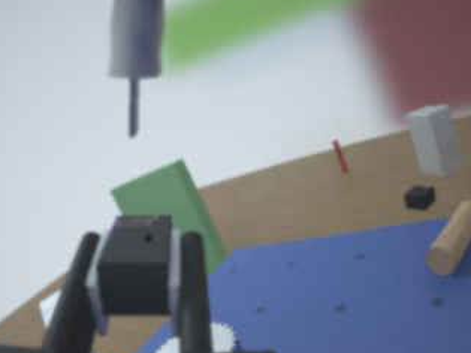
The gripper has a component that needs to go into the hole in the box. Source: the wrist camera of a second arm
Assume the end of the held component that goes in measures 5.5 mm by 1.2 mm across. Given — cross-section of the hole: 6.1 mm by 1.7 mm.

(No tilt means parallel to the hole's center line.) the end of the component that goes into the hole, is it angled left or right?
left
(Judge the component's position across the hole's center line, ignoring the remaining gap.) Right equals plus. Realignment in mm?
2.5 mm
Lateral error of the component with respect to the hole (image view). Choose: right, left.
Left
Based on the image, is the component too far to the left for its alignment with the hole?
Yes
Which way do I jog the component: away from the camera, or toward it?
away
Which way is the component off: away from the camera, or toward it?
toward
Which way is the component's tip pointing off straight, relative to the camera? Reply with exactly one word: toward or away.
away
